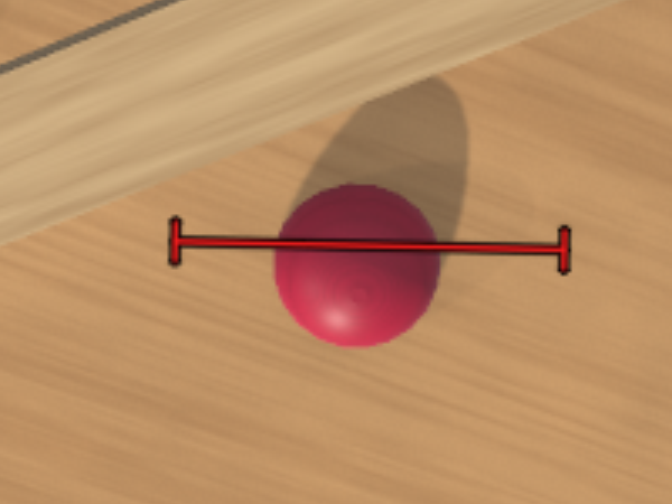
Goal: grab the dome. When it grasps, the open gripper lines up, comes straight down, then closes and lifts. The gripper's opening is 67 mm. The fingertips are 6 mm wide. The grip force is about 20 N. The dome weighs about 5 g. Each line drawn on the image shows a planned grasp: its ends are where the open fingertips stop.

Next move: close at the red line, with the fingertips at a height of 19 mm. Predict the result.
The fingers miss it, and close on air.
